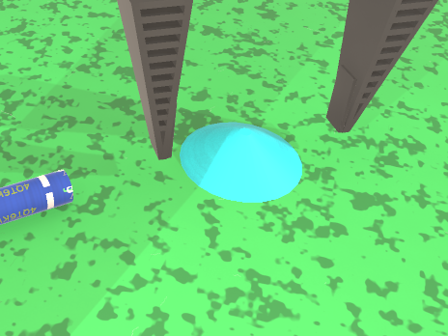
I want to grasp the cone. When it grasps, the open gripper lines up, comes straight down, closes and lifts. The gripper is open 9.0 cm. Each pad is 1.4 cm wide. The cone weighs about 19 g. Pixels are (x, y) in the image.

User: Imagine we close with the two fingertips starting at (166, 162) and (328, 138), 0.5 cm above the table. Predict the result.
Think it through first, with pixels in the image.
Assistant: Way in: clear.
The fingers overlap it by 1.4 cm from their tips.
They meet a corner or a slope.
That's too steep for friction to hold.
Answer: It slips out of the fingers as they lift.
